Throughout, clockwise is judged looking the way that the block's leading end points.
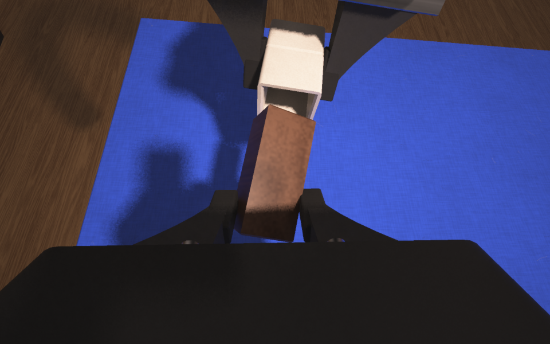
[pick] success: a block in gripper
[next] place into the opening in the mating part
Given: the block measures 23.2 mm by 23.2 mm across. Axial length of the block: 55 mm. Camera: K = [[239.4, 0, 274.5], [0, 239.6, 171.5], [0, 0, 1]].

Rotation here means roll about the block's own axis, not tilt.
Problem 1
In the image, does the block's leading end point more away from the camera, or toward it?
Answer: away
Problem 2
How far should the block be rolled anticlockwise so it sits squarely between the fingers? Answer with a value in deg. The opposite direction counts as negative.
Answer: 22
